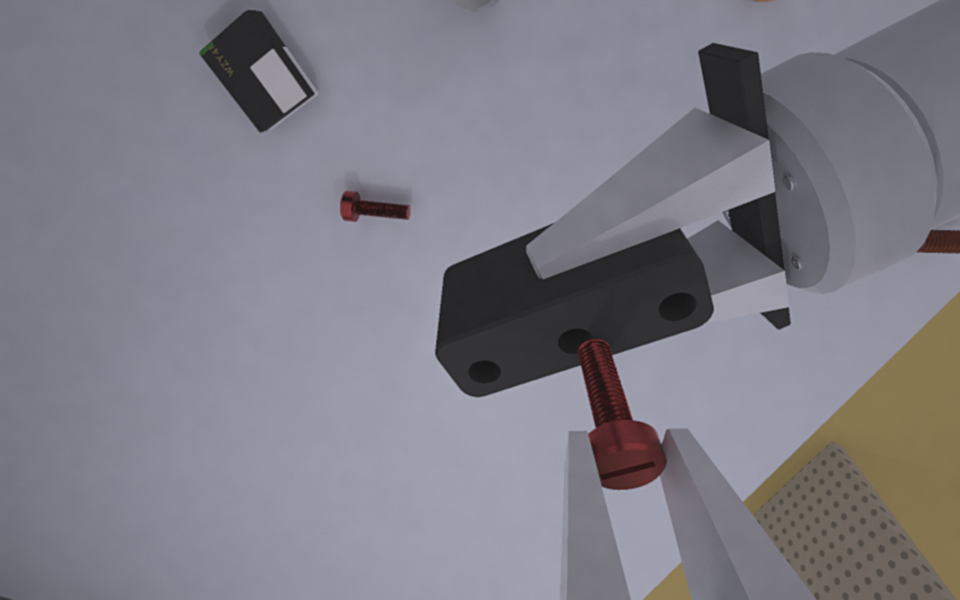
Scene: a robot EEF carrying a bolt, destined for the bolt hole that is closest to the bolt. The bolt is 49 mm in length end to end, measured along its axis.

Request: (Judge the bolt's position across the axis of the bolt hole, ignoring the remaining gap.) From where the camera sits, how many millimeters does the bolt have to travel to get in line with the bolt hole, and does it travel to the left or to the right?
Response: 6 mm, to the left
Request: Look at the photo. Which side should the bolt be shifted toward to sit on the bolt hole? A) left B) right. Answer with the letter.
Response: A
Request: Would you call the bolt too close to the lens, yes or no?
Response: No
